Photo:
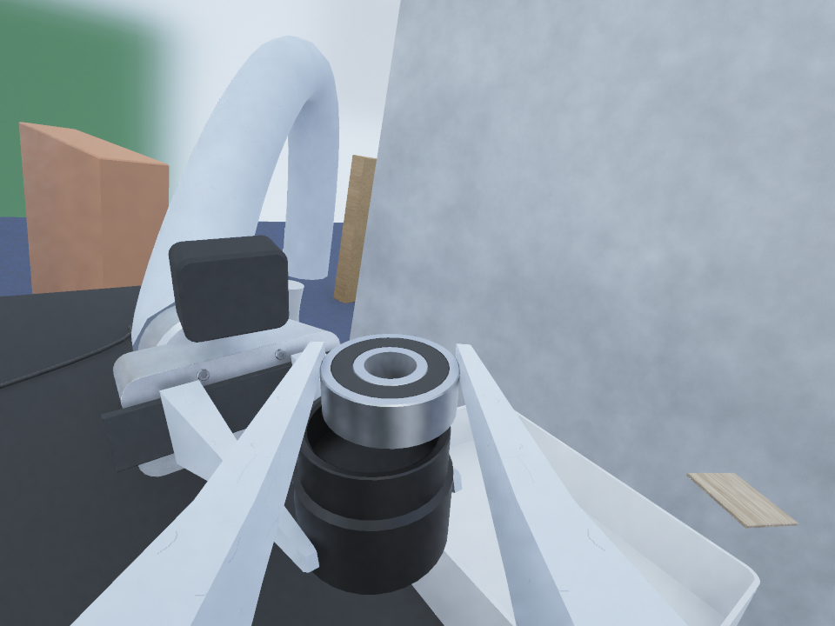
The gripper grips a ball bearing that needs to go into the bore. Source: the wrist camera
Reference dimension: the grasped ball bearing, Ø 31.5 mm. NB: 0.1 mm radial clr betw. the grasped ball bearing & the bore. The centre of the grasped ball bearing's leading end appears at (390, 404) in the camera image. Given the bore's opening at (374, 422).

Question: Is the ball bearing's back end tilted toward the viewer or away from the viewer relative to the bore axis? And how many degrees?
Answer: 0.0 deg
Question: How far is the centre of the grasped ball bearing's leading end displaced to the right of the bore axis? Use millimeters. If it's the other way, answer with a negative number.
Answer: 4
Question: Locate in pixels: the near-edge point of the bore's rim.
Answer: (372, 469)
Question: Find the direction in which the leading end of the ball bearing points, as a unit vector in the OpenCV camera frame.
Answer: [-0.03, 0.91, 0.41]
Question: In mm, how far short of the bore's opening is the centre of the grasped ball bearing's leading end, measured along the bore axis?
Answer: 6 mm
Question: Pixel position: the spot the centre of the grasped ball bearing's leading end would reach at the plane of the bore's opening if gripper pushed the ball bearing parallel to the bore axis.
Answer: (389, 423)
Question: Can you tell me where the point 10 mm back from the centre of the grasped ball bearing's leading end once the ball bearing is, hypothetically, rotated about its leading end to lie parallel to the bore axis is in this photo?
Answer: (390, 367)
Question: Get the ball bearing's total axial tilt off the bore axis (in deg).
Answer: 0.3
